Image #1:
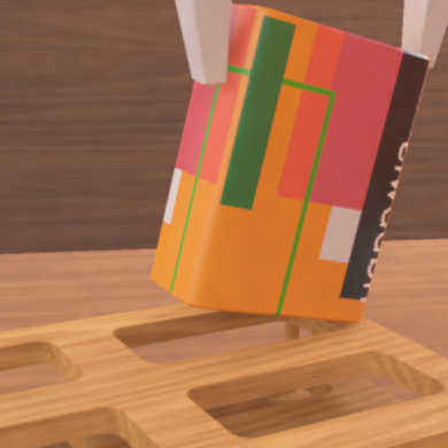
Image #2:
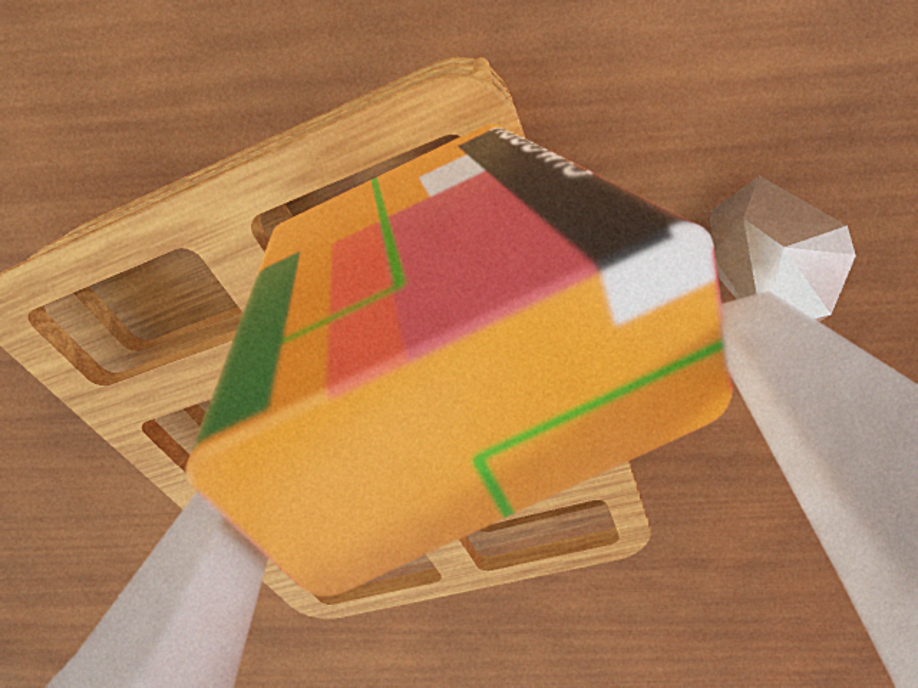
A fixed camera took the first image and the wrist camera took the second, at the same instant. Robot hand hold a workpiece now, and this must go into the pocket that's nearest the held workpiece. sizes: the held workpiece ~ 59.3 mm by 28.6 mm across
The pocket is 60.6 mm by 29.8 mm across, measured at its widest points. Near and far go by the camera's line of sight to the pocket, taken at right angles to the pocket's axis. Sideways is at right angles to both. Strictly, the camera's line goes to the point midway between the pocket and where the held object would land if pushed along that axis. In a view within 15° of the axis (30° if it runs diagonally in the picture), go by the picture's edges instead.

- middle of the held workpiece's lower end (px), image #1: (257, 301)
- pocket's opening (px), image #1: (225, 329)
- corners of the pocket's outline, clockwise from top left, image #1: (106, 329), (286, 299), (342, 329), (150, 366)
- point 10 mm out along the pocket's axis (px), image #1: (226, 296)
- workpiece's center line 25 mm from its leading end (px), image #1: (277, 217)
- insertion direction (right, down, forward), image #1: [-0.02, 0.96, 0.29]
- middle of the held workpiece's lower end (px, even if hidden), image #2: (409, 228)
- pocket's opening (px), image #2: (376, 230)
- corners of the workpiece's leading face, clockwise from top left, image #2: (270, 231), (498, 122), (534, 226), (330, 323)
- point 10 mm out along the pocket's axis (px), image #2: (369, 247)
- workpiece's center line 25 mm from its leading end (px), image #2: (423, 266)
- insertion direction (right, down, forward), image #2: [0.01, -0.57, 0.82]
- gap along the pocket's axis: 7 mm
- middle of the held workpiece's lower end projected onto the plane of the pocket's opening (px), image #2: (412, 218)
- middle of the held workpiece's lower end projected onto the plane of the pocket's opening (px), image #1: (256, 324)

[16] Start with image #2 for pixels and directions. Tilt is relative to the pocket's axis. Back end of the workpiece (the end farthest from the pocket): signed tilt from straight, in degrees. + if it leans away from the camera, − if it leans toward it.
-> -9°

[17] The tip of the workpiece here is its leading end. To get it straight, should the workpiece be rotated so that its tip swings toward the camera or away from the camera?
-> Toward the camera

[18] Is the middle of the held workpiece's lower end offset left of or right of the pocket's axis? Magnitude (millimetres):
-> 7 mm right

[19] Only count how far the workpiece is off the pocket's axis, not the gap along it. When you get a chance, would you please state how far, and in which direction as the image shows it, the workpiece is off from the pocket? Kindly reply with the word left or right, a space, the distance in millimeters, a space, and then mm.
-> right 7 mm

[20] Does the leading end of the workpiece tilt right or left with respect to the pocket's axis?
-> left

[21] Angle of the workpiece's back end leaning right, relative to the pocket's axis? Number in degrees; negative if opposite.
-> +10

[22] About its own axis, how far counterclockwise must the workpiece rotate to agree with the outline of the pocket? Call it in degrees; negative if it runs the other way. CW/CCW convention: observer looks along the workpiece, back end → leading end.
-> 0

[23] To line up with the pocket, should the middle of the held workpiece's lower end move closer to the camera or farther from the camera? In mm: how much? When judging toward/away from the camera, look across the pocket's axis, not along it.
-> 7 mm farther

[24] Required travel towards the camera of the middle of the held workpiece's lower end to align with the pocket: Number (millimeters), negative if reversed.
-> -7

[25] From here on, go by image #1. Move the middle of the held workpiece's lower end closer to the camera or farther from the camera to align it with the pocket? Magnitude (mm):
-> 5 mm closer

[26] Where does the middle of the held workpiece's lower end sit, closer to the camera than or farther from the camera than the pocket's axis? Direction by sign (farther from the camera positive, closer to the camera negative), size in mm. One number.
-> +5
